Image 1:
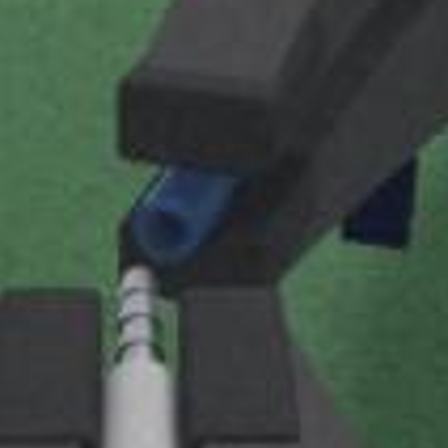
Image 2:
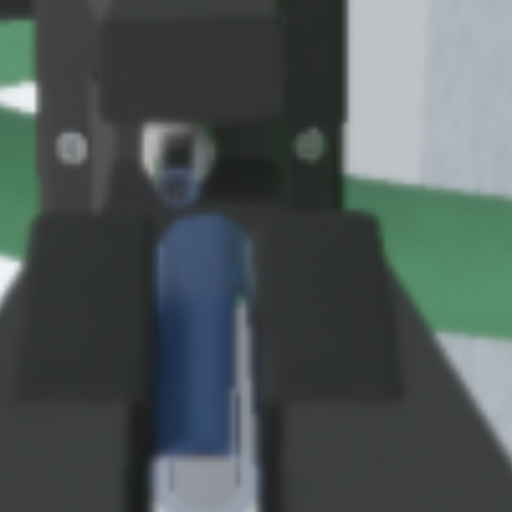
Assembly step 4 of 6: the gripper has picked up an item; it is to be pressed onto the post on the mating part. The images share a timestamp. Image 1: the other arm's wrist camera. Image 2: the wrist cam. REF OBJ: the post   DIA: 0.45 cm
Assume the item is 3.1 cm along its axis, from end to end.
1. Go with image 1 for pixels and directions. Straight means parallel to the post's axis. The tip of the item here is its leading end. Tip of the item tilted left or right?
Left
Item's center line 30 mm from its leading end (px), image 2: (206, 470)
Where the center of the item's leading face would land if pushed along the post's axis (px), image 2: (203, 218)
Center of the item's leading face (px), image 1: (165, 232)
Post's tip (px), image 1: (139, 283)
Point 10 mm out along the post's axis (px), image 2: (177, 207)

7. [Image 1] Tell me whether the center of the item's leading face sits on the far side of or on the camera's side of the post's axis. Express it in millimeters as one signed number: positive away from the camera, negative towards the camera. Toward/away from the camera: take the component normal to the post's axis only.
2.3
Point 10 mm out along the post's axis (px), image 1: (139, 237)

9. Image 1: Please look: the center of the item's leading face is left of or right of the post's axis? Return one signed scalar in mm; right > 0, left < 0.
2.7

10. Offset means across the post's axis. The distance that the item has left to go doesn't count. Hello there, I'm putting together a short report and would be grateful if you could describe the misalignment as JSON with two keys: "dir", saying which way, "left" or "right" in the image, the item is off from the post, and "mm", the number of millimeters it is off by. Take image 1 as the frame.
{"dir": "right", "mm": 2.7}
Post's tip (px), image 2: (177, 187)
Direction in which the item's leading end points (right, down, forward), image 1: [-0.31, 0.55, -0.78]
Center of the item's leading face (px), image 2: (205, 253)
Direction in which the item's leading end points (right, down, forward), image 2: [0.00, -0.56, 0.83]
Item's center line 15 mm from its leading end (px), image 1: (204, 174)
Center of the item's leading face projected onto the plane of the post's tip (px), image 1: (167, 302)
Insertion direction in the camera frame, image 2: [-0.01, -0.27, 0.96]
